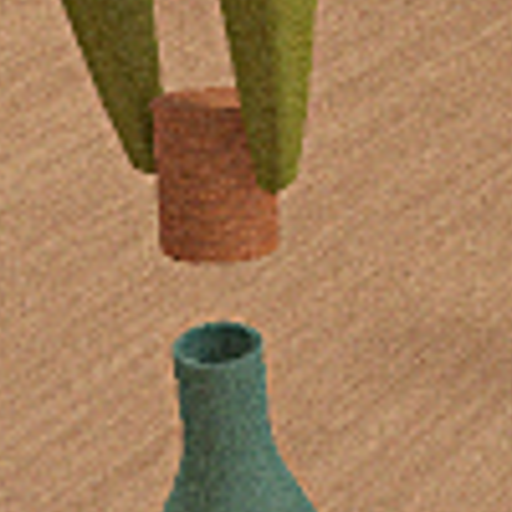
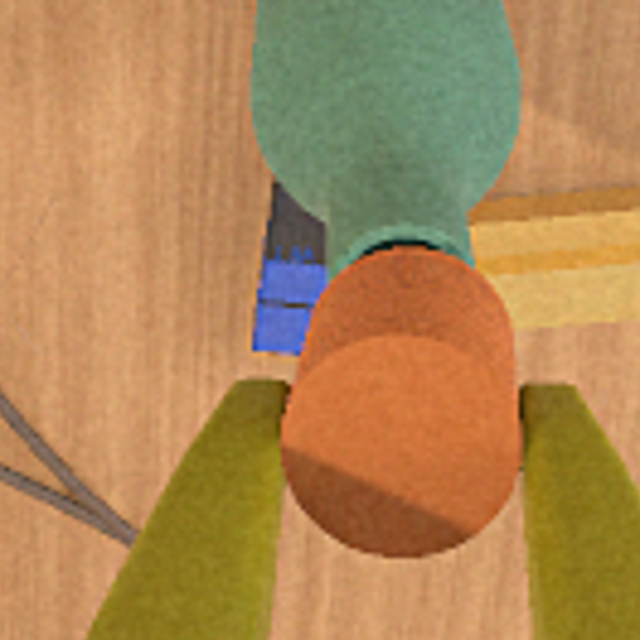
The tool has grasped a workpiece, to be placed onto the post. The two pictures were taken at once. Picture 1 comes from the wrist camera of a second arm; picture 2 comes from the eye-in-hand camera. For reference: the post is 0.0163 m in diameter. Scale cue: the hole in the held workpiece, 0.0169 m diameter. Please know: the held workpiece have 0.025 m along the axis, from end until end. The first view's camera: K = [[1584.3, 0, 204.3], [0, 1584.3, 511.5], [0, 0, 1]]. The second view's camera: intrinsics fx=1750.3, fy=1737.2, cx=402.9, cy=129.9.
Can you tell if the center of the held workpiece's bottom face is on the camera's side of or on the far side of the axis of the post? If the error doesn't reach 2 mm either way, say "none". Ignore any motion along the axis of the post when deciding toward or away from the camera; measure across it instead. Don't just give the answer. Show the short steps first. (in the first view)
The first view: leading end at [219, 248], post at [217, 343]
The second view: leading end at [410, 345], post at [403, 291]
Let g be the gap along the axis, d the offset away from the first view's camera, and s the offset to the right in the first view
s ≈ 2.2 mm
In the first view it looks 16.2 mm out along the axis: 0.86 g + 0.51 d = 16.2
In the second view it looks 5.4 mm out along the axis: 0.51 g - 0.73 d - 0.46 s = 5.4
Solving: g = 17.0 mm, d = 3.1 mm
Answer: far side
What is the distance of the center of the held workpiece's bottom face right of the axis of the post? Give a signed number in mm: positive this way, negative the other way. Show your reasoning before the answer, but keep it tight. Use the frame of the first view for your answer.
Leading end at [219, 248], post at [217, 343]
Gap along the axis ≈ 17.0 mm
Pushed straight on, it lands at [228, 333]
Its miss has a component of 12.5 px right
Scale that way ≈ 5.62 px/mm
Offset = 12.5 / 5.62 = 2.2 mm
Answer: 2.2
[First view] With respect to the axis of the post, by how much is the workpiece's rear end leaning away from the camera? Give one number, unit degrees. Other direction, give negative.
13
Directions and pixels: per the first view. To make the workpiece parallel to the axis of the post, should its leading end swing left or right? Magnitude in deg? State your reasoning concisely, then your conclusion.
Leading end at [219, 248]
20 mm back along its center line: [215, 131]
If it were straight, that would be at [208, 139]
The difference has a component of 7.3 px right
At about 6.02 px/mm, that's 7.3 / 6.02 = 1.2 mm
Its rear end leans asin(1.2 / 20) = 3° that way, so its leading end points left
Answer: right, 3 degrees
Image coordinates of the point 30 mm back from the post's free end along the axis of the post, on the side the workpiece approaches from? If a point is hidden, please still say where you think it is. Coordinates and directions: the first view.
[200, 187]
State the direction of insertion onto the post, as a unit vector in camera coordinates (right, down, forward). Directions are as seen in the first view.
[0.10, 0.80, 0.60]
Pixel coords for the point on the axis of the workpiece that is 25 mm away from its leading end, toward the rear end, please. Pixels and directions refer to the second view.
[400, 446]
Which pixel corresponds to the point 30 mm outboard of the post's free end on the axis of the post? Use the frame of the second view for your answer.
[417, 453]
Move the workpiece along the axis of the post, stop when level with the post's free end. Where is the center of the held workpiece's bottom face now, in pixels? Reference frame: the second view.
[402, 261]
